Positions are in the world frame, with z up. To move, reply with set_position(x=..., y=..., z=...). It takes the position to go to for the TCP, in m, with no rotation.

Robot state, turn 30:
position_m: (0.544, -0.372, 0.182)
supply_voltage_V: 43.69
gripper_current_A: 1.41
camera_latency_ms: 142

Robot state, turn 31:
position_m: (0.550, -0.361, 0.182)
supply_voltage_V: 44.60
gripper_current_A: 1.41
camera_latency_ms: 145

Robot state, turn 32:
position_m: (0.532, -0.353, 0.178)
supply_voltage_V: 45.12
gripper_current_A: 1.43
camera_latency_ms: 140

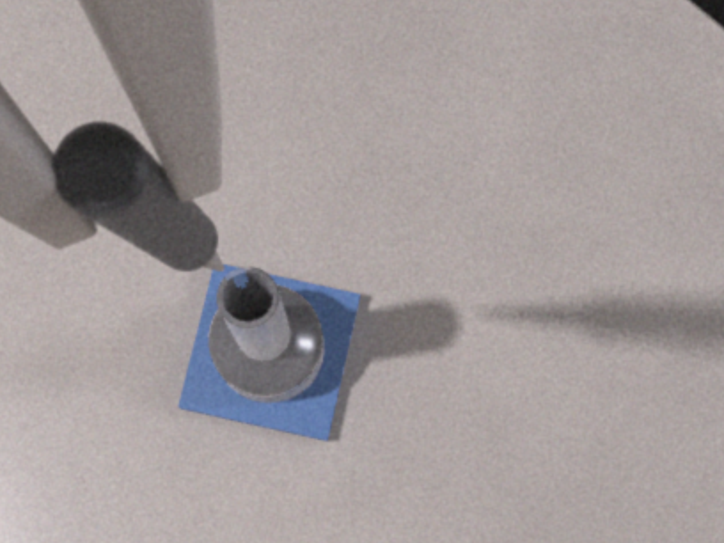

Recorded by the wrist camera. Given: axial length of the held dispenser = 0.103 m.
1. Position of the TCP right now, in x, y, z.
(0.532, -0.353, 0.178)
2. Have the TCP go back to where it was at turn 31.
set_position(x=0.550, y=-0.361, z=0.182)
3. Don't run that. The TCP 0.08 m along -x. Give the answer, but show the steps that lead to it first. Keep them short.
Now at (0.532, -0.353, 0.178)
Move by (-0.080, 0.000, 0.000)
x: 0.532 - 0.080 = 0.452
y: -0.353 + 0.000 = -0.353
z: 0.178 + 0.000 = 0.178
Answer: set_position(x=0.452, y=-0.353, z=0.178)
